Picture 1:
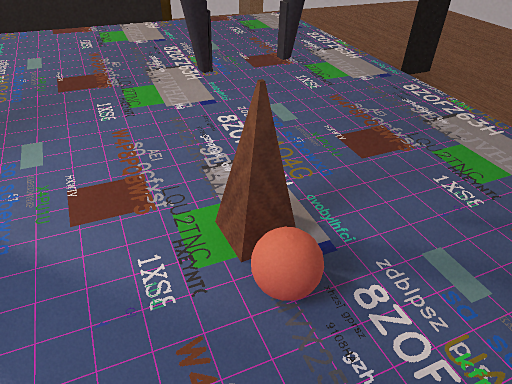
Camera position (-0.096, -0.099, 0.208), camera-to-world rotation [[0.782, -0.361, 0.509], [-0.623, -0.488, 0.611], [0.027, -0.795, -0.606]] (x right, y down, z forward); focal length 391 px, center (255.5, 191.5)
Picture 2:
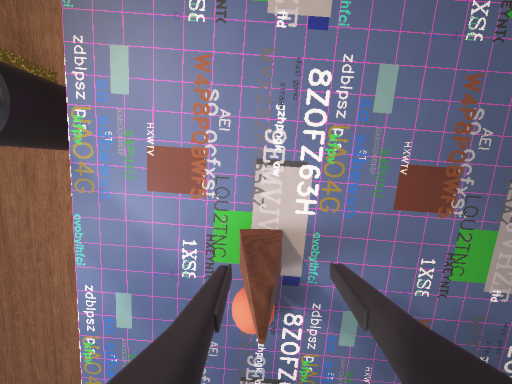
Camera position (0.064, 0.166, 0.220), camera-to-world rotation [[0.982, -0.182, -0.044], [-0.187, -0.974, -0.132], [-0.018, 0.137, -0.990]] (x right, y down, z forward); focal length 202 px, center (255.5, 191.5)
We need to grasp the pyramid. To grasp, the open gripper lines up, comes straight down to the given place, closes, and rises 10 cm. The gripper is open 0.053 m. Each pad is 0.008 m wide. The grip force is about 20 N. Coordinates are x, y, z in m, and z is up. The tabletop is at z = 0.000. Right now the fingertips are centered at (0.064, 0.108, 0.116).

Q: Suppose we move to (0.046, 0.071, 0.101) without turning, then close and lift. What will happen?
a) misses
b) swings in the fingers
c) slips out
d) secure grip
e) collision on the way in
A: d
